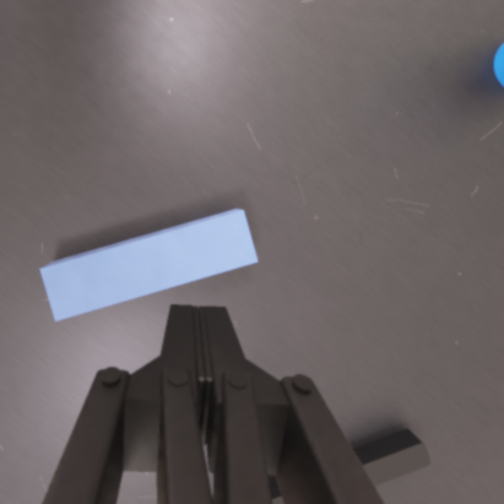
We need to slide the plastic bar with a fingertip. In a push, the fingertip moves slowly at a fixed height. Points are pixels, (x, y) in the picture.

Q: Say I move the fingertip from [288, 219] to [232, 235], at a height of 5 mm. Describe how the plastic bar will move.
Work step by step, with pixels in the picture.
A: In the picture, it goes mostly left.
The center of mass is at [151, 261].
The push's line passes through the center of mass.
Pushing left, through the center of mass, slides it with almost no turn.
Answer: It slides along with almost no turn.
